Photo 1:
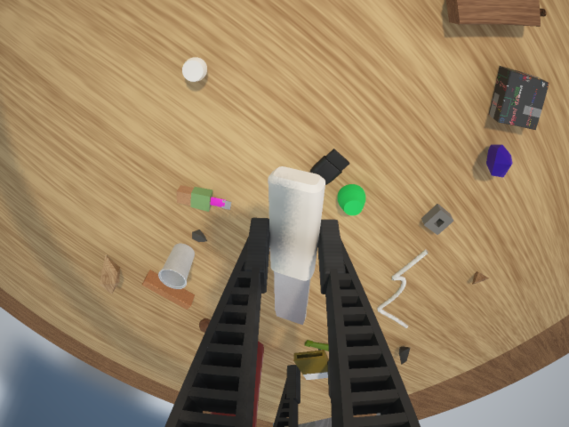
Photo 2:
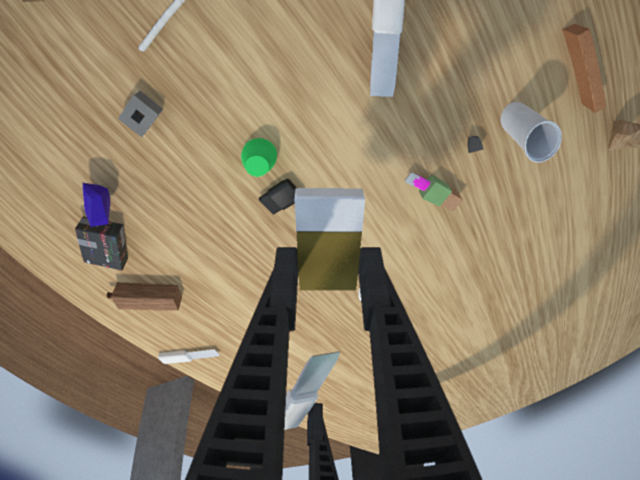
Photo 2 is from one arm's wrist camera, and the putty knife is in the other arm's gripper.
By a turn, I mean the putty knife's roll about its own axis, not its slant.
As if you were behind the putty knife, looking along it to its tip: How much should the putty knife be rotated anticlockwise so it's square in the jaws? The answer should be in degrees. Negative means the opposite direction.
21

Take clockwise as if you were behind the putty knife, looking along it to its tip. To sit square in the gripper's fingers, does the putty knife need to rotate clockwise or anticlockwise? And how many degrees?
Anticlockwise, 21°

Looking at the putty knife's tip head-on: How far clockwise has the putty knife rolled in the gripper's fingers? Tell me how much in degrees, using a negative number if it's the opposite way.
-21

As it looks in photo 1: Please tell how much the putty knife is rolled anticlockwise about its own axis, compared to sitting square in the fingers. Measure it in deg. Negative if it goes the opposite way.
-21
